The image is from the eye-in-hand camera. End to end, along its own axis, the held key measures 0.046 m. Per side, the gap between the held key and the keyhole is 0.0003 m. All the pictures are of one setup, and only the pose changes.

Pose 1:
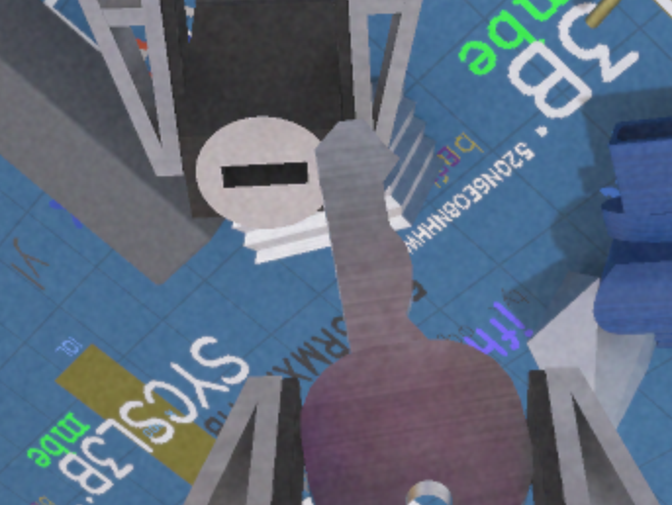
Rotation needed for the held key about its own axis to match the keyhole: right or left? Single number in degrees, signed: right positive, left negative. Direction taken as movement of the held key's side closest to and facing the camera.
0
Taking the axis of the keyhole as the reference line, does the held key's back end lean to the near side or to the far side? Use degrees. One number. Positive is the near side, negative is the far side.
-18
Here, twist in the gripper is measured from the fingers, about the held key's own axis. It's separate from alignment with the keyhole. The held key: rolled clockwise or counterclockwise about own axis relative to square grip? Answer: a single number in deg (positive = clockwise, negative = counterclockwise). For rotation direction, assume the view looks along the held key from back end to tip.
2
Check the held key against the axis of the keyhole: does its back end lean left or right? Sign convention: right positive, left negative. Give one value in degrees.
8
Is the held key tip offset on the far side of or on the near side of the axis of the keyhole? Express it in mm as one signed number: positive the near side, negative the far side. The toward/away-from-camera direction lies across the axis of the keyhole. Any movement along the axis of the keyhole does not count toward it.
6.9
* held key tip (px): (351, 126)
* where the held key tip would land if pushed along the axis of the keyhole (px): (351, 119)

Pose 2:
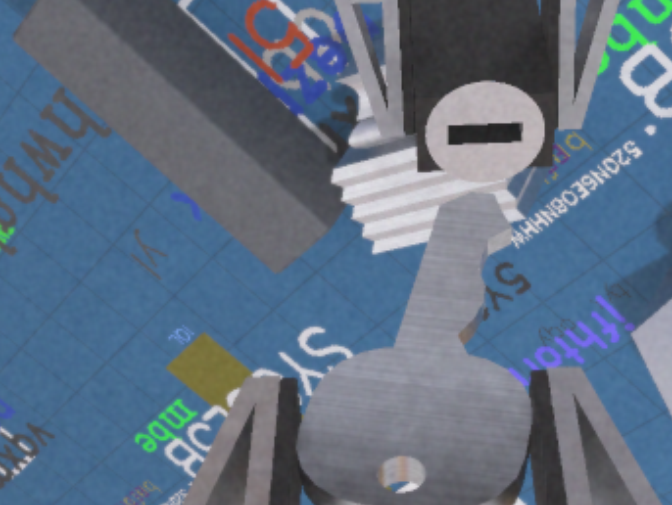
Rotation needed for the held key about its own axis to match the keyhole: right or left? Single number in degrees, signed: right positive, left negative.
-1
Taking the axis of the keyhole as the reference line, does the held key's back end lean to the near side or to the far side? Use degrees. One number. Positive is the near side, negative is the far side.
2
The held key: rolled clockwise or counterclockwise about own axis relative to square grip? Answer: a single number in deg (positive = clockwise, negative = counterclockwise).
0
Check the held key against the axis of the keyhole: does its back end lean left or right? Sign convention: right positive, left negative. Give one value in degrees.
-13
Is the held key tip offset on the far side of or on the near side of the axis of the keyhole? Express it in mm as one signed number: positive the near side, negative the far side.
3.1
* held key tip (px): (482, 201)
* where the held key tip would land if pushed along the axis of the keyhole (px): (473, 112)

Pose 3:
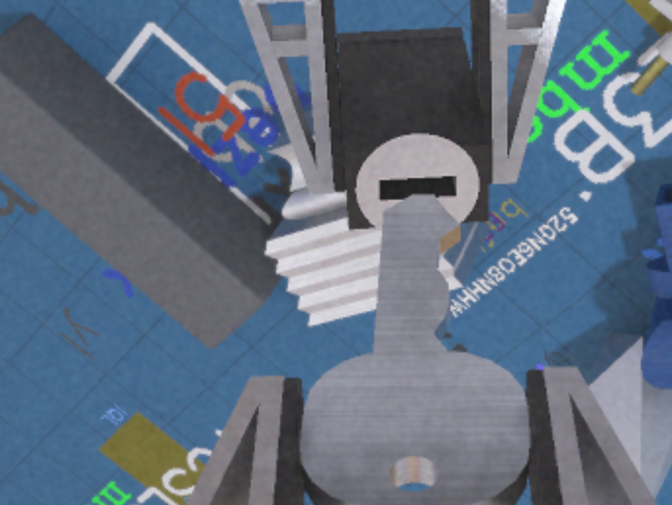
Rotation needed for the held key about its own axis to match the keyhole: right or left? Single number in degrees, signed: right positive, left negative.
0
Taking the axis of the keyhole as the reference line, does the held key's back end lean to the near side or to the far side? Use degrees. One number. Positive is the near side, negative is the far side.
-1
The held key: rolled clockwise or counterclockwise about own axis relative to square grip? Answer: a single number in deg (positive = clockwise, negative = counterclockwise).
0
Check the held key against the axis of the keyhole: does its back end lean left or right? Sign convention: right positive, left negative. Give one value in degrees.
-6
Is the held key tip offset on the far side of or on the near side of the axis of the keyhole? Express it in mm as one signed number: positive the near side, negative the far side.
3.7
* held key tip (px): (423, 203)
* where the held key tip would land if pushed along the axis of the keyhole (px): (416, 159)

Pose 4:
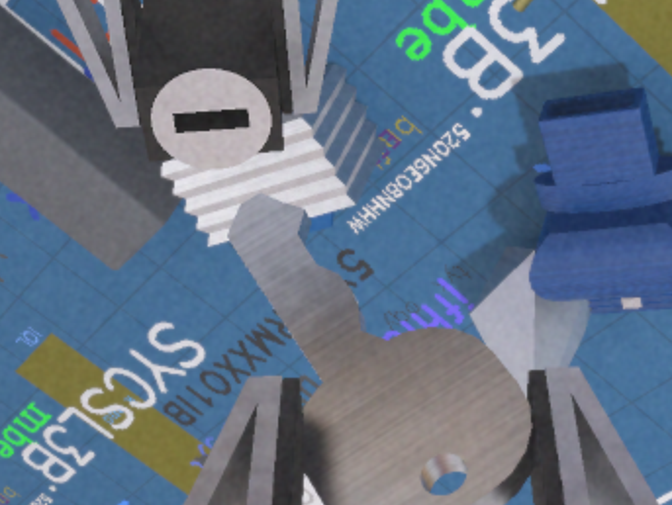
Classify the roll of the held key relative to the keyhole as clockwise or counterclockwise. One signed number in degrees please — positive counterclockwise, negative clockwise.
17
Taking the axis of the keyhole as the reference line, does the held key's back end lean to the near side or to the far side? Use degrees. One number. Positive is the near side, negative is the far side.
0
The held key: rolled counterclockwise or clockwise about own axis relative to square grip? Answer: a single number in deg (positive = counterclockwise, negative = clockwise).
16
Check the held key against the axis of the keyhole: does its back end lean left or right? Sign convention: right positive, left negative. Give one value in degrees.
22
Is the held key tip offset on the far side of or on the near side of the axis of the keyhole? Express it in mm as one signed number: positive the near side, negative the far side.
5.2
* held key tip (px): (253, 205)
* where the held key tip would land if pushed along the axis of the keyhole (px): (250, 83)

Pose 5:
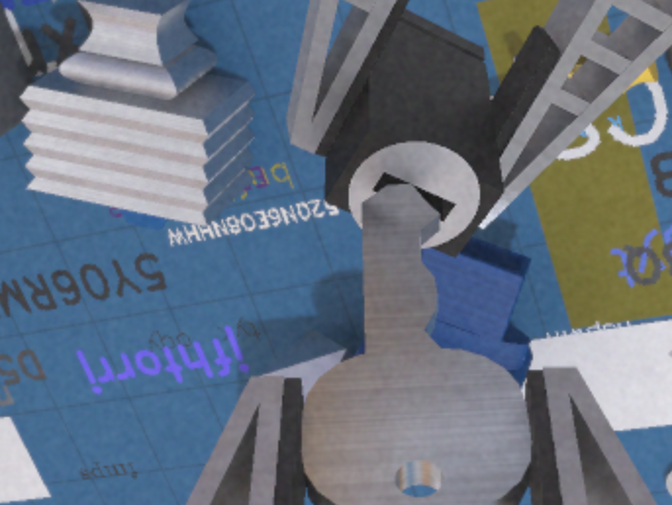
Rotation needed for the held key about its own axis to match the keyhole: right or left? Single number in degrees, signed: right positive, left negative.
31
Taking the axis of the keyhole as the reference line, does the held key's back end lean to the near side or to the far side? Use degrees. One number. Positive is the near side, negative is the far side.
-1
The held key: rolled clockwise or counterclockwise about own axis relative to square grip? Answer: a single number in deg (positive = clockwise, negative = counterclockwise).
0
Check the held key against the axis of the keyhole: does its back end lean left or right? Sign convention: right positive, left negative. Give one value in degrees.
1
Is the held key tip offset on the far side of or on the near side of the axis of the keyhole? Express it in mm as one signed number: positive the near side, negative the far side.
1.2
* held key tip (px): (400, 192)
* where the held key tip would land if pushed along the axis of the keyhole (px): (399, 188)

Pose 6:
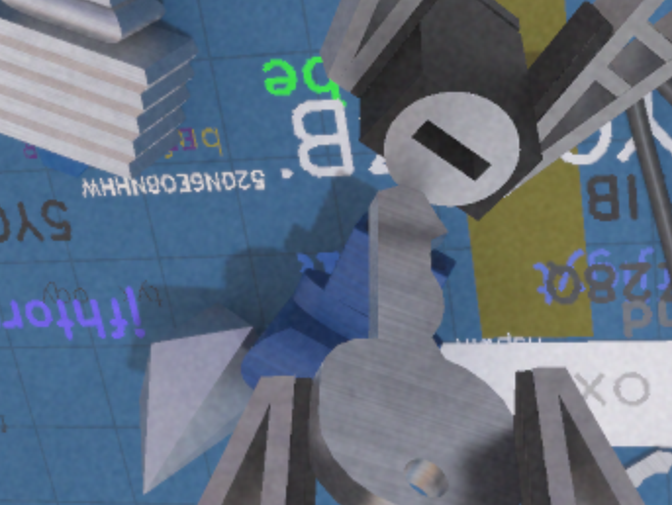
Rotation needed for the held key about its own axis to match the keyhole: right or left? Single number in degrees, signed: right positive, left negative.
14
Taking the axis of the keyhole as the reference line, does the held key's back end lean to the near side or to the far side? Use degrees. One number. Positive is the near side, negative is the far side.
0
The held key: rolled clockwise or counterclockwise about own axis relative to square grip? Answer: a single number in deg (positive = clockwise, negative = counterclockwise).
27
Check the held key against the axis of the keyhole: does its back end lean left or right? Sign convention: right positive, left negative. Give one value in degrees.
0
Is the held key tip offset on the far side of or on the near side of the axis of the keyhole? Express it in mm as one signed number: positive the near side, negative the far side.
-5.3
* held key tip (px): (409, 195)
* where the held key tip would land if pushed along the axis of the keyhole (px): (408, 194)

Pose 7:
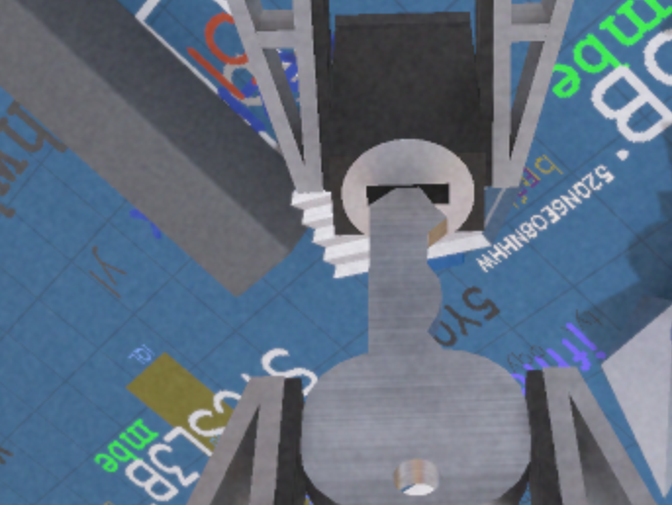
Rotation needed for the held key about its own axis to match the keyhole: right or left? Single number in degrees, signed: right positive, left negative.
0
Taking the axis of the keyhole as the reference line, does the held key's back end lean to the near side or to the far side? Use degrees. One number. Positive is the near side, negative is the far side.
0
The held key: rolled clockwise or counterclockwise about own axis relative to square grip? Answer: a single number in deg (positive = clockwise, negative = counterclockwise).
0
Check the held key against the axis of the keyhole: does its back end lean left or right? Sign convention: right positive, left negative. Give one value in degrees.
0
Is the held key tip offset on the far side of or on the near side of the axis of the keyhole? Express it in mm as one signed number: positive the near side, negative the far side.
0.0
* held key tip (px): (408, 195)
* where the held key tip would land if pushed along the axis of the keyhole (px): (408, 194)

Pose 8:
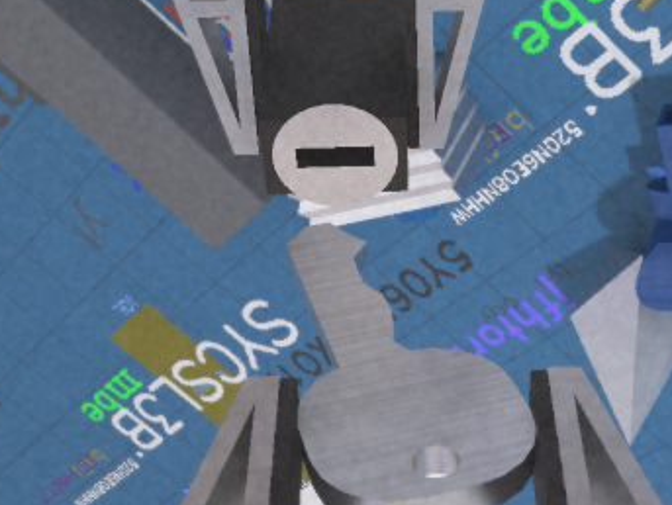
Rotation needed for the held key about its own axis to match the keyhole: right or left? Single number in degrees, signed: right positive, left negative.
0
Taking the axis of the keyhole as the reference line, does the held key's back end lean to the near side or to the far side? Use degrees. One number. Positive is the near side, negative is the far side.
10
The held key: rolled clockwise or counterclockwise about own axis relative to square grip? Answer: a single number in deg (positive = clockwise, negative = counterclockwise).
-1
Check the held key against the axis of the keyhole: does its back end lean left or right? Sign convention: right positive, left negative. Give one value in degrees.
15
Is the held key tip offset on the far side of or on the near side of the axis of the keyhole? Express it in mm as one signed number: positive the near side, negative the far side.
-1.7
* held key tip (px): (318, 232)
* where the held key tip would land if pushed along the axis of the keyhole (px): (321, 168)
